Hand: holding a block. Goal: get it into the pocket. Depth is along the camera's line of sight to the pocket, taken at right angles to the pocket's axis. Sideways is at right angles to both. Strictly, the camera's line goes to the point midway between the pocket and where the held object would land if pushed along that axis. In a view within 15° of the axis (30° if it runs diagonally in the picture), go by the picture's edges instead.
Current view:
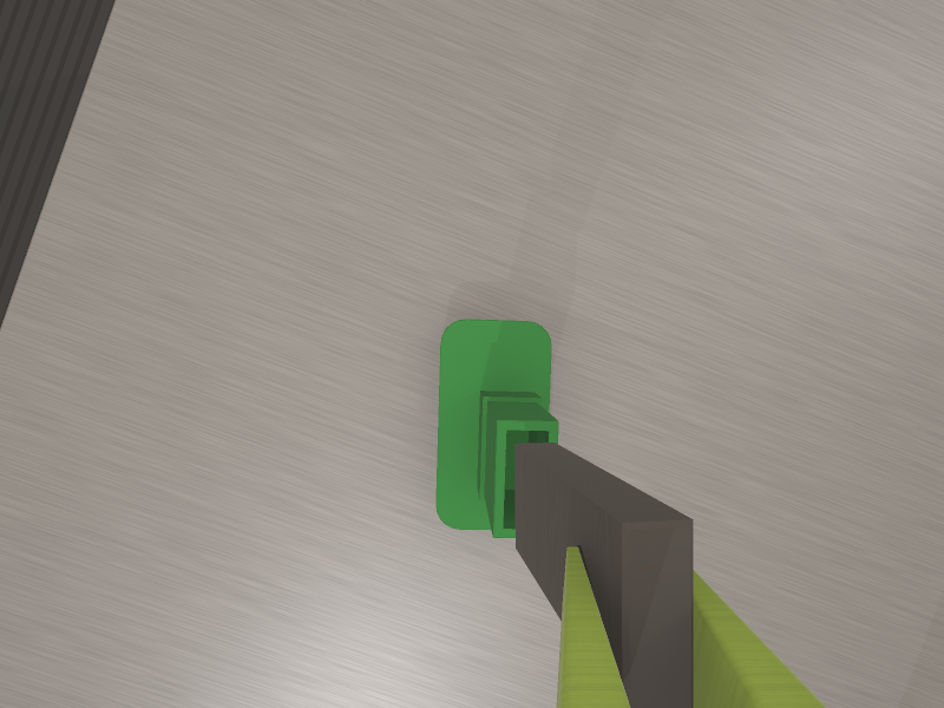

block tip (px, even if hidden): (534, 494)
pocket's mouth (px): (526, 480)
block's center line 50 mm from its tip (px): (589, 549)
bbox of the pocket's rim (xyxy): [503, 430, 549, 529]
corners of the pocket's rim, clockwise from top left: (506, 430), (549, 431), (545, 529), (503, 528)
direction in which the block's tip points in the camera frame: [-0.14, 0.00, 0.99]
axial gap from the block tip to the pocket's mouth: 0.0171 m
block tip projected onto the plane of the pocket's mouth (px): (526, 479)
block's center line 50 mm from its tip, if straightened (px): (568, 561)
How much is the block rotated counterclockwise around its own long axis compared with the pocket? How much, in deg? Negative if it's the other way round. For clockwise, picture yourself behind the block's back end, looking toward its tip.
2
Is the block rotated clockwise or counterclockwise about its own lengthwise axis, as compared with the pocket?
counterclockwise
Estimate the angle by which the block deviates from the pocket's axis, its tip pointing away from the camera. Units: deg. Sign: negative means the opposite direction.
0
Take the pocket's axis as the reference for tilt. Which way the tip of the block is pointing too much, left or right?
It points too much to the left.
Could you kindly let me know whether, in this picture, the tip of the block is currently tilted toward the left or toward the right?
The tip is tilted toward the left.
